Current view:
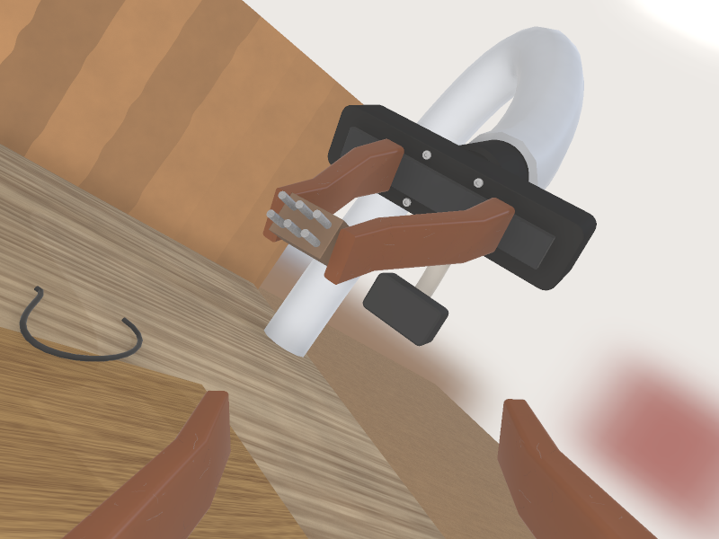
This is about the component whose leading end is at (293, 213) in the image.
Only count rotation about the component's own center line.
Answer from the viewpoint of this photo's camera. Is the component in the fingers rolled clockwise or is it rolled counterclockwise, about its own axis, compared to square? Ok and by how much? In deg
Counterclockwise, 3°

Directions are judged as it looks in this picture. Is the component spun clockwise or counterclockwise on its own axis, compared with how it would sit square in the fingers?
Counterclockwise

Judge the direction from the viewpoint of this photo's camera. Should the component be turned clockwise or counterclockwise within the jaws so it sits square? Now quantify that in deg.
Clockwise, 3°
